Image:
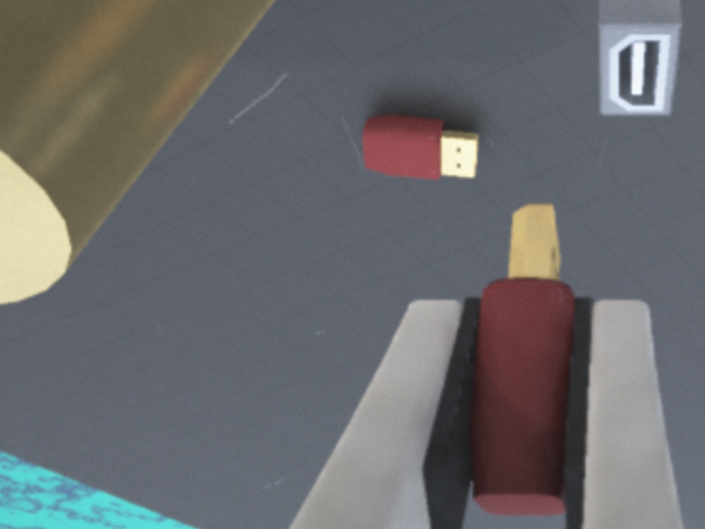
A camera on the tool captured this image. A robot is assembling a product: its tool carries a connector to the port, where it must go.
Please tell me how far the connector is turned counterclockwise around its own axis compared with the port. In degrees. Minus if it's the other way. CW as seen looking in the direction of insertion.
0
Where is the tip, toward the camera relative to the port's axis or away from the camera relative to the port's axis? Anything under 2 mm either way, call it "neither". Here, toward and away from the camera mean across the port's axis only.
neither
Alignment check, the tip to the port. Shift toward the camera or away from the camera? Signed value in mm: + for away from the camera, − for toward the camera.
0
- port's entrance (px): (638, 74)
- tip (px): (537, 230)
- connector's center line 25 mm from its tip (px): (523, 465)
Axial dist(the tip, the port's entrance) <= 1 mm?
no
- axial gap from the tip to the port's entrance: 23 mm
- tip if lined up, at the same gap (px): (642, 233)
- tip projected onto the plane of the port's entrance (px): (546, 71)
